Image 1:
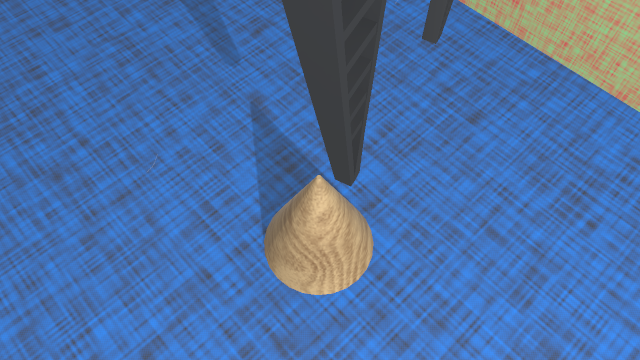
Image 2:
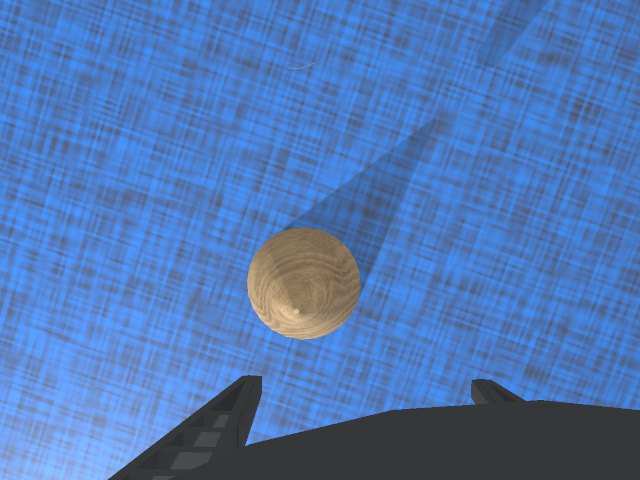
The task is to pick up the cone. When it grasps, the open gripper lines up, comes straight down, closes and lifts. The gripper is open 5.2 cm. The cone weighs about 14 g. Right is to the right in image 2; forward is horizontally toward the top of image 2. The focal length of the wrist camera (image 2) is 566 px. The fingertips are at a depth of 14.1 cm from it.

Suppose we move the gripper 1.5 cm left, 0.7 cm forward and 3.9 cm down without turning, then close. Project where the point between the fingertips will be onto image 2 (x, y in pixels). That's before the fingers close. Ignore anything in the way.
(312, 321)

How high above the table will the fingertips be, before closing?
3.3 cm

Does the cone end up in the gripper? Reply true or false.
false
